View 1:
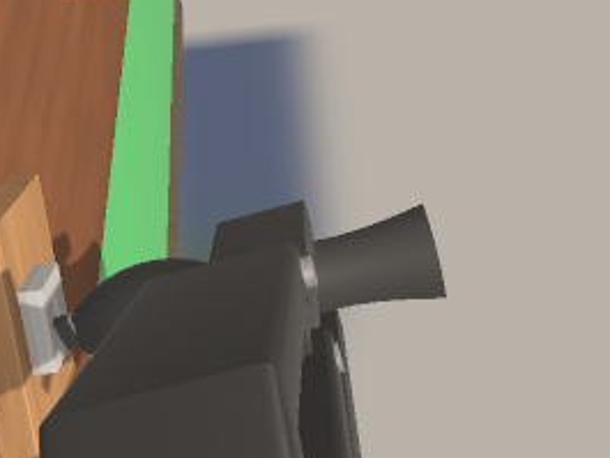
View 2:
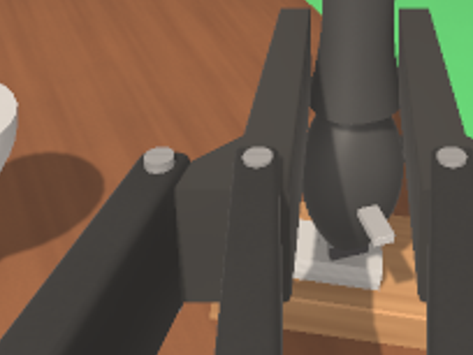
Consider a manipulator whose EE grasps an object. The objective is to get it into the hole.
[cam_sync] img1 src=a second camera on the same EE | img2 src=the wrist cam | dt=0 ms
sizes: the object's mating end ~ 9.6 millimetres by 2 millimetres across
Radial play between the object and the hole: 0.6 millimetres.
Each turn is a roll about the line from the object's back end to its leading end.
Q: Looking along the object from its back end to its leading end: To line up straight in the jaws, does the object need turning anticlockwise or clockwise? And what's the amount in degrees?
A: 21° clockwise

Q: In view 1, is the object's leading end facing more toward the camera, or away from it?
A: Away

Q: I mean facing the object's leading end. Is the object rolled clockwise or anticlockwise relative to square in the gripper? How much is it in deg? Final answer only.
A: 21° clockwise
